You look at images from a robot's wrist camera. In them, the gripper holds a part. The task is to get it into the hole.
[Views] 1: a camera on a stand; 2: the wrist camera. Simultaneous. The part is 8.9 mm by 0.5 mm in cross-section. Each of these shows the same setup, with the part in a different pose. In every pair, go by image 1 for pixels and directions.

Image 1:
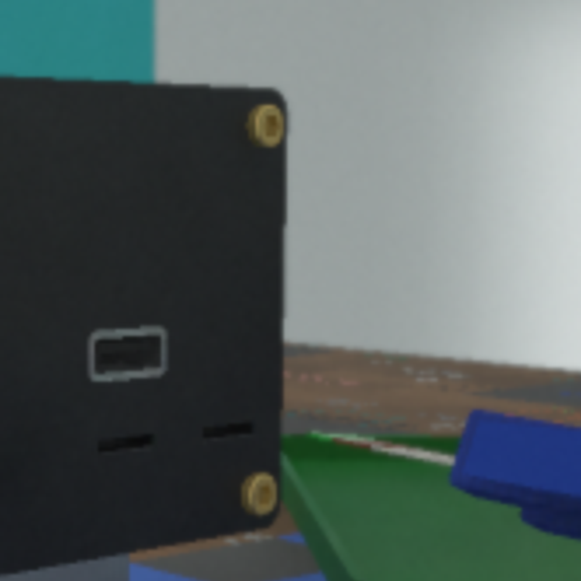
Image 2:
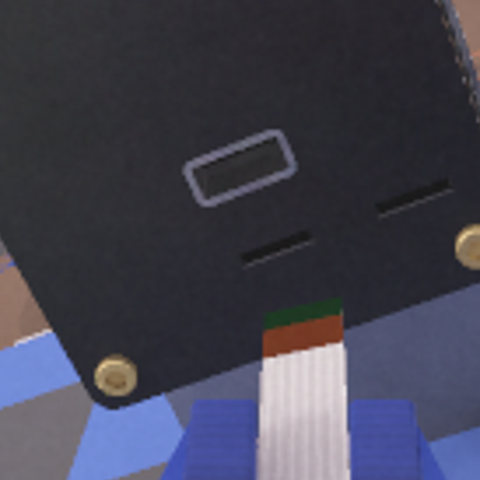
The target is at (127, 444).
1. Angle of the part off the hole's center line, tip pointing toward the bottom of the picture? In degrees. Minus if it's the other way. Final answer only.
-3

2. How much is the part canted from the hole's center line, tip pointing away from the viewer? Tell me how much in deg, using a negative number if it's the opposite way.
-1
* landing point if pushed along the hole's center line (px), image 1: (161, 410)
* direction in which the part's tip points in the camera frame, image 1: [-0.63, -0.13, 0.76]
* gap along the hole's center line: 29.9 mm

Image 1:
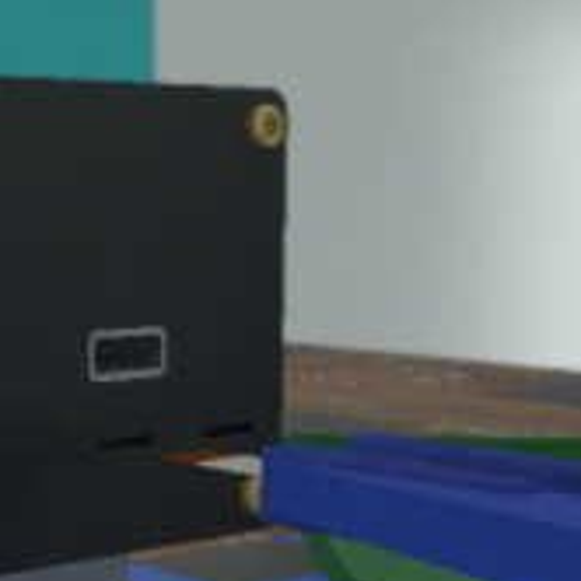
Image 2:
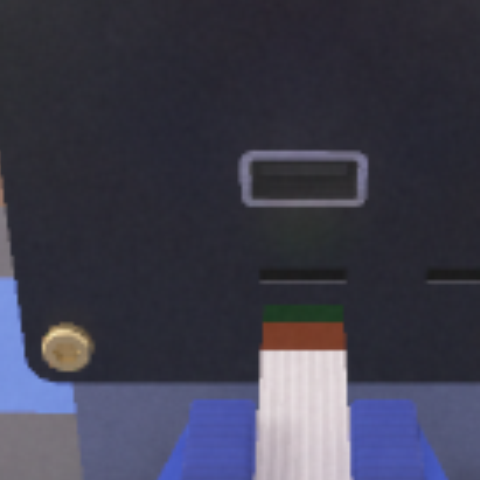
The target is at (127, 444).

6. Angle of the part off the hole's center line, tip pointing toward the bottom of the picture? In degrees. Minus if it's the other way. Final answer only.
0

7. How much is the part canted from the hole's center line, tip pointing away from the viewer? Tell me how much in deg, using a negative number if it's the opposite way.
0
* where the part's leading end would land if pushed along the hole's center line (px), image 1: (127, 444)
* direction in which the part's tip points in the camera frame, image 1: [-0.63, -0.08, 0.77]
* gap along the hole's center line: 7.5 mm

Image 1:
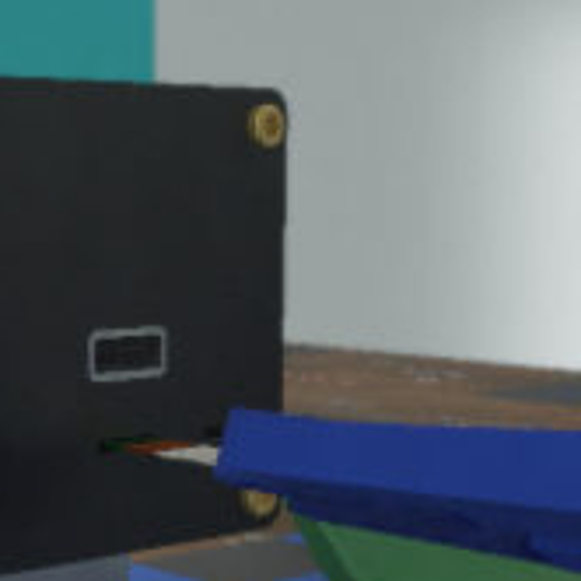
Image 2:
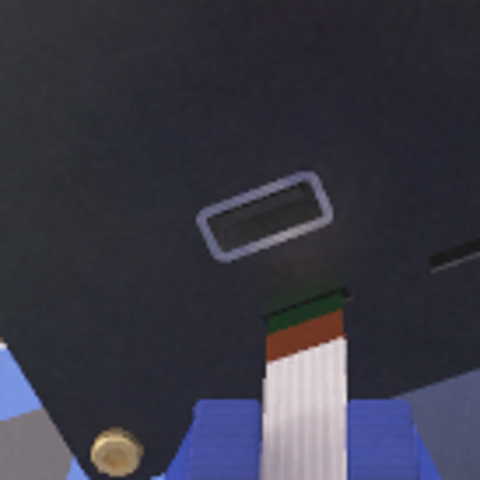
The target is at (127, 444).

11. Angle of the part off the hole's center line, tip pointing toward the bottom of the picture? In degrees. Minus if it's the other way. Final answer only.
0

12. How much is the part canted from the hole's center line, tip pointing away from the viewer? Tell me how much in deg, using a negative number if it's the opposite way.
0
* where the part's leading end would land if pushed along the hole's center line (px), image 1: (127, 441)
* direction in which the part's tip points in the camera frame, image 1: [-0.63, -0.08, 0.77]
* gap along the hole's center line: 0.2 mm

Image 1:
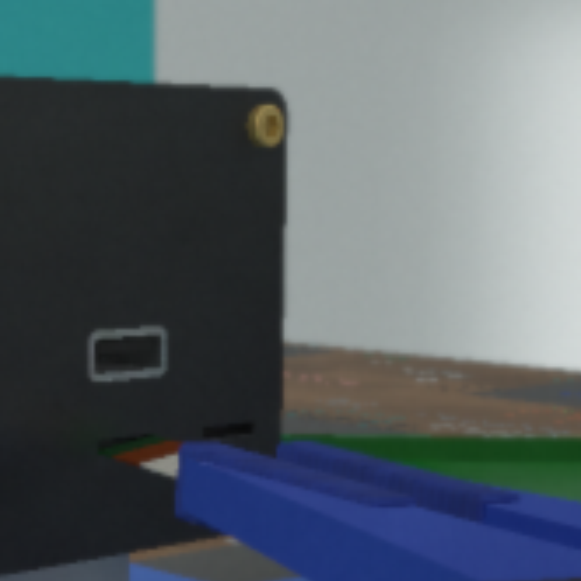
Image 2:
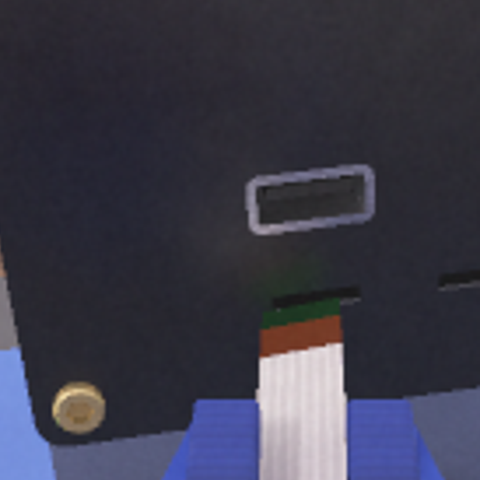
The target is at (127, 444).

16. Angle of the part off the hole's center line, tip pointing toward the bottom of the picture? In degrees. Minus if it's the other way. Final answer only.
-4

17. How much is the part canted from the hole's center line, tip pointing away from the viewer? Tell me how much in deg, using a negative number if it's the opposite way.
10
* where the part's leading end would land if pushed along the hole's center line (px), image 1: (115, 442)
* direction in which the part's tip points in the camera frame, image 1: [-0.48, -0.12, 0.87]
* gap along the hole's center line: 2.2 mm

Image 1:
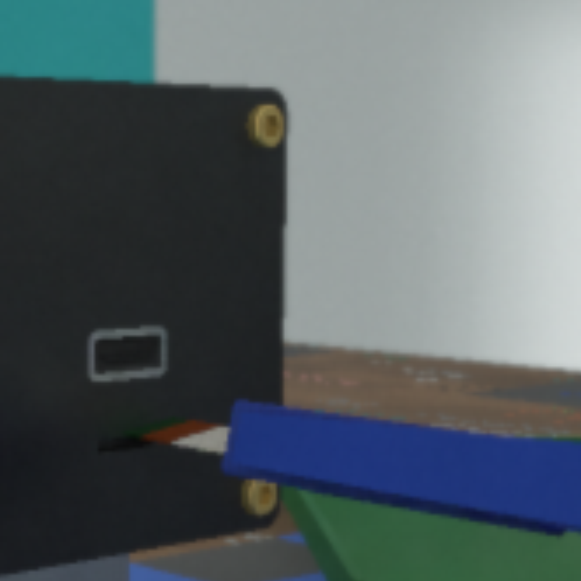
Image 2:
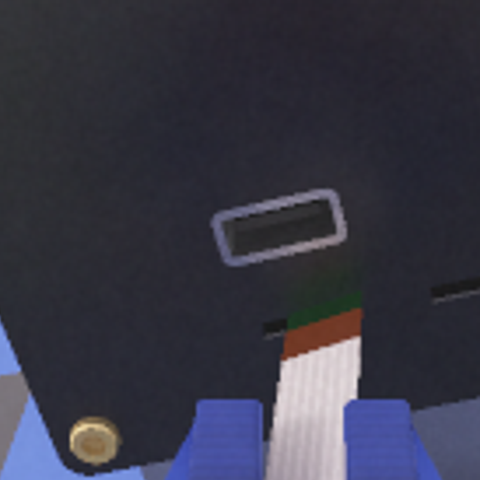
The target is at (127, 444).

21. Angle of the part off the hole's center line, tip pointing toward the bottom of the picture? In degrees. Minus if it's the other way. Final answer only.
-1

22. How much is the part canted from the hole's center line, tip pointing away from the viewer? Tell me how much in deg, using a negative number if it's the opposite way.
4
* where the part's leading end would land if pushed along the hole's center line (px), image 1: (143, 425)
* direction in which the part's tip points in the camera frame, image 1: [-0.58, -0.08, 0.81]
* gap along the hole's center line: 1.0 mm
